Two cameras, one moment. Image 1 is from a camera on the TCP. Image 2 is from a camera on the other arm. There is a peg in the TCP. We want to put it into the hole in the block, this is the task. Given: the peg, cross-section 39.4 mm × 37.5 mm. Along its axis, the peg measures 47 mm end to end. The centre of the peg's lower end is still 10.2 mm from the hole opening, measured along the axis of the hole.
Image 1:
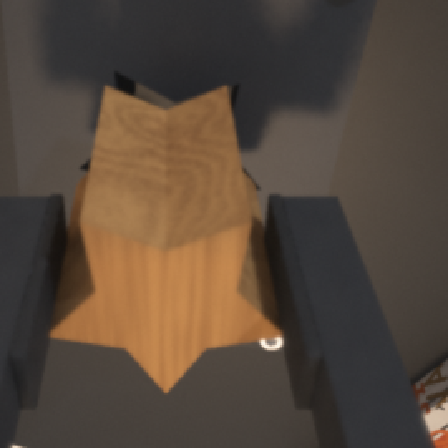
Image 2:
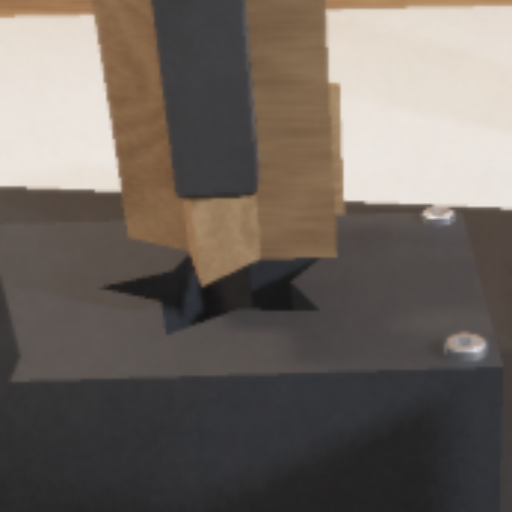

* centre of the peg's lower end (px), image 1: (165, 158)
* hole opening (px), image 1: (171, 153)
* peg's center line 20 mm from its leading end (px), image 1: (165, 211)
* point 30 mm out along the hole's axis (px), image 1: (152, 228)
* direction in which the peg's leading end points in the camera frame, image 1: [0.00, -0.60, 0.80]
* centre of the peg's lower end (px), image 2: (242, 231)
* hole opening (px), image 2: (222, 284)
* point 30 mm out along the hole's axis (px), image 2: (208, 126)
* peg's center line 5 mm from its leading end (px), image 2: (240, 206)
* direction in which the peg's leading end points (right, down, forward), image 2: [0.01, 0.84, 0.54]
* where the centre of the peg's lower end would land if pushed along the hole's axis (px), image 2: (246, 282)
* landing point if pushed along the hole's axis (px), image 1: (171, 136)
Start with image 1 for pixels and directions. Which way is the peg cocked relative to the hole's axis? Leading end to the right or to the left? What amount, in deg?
7.1 degrees left
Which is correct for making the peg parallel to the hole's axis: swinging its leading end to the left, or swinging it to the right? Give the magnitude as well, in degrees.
7.1 degrees right
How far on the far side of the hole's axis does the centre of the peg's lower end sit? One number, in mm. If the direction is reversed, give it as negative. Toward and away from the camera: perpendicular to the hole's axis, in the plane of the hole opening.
-4.4
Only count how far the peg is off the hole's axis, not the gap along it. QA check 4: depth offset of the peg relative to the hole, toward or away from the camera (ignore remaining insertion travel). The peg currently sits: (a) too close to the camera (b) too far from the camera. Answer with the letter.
a
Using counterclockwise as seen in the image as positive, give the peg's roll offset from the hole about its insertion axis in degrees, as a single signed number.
3.3
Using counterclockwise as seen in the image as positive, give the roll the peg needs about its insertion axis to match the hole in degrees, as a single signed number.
-3.3
